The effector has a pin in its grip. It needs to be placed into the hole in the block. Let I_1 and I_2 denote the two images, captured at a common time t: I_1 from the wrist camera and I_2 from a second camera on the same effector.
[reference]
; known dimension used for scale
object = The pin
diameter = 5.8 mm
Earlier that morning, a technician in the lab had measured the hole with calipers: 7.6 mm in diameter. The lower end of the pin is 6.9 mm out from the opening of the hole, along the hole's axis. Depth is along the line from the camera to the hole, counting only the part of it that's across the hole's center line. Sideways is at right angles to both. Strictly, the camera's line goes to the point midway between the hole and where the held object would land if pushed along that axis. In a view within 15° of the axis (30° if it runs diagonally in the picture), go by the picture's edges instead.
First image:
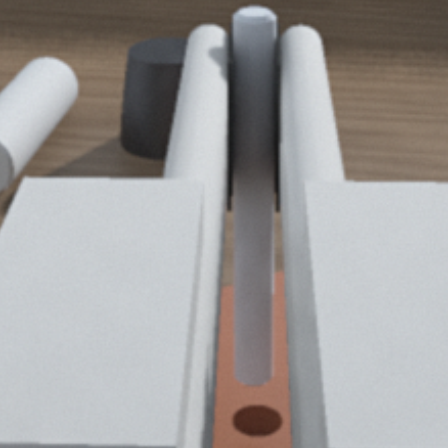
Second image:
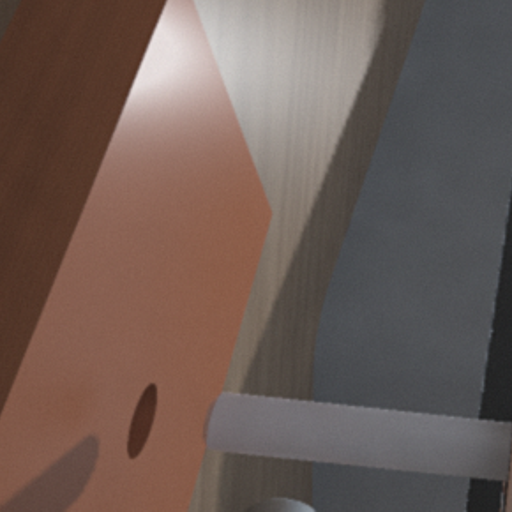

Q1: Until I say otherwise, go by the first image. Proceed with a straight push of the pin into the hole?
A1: Yes. It's lined up and straight, so push it straight in.
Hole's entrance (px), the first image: [257, 420]
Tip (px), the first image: [253, 378]
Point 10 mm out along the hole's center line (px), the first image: [257, 361]
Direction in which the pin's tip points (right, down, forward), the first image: [0.01, 0.97, 0.25]
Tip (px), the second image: [209, 420]
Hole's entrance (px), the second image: [142, 420]
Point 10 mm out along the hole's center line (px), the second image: [238, 430]
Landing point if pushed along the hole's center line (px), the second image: [144, 413]
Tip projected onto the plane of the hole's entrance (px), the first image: [253, 418]
